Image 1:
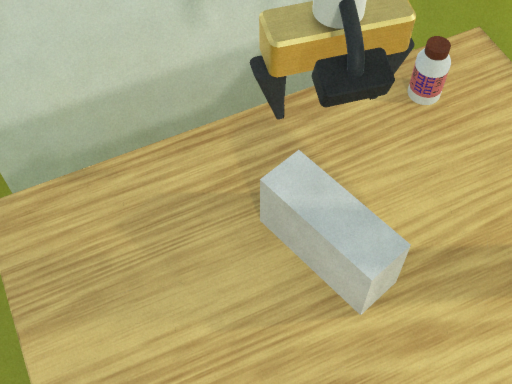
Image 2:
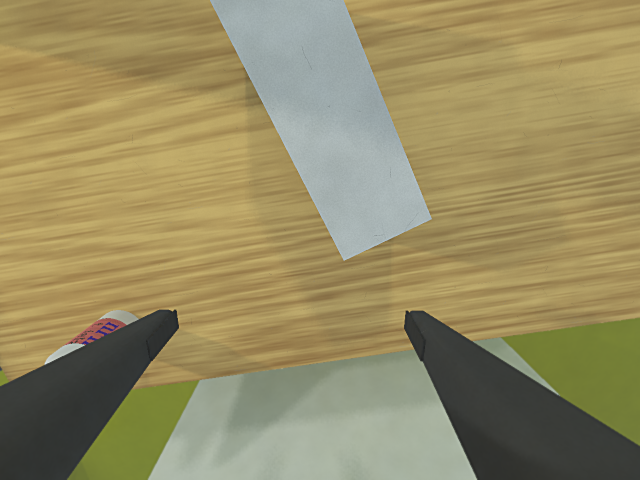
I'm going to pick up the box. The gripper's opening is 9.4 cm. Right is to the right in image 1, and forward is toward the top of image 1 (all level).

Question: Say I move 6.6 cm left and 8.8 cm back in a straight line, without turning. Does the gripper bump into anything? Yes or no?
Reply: No
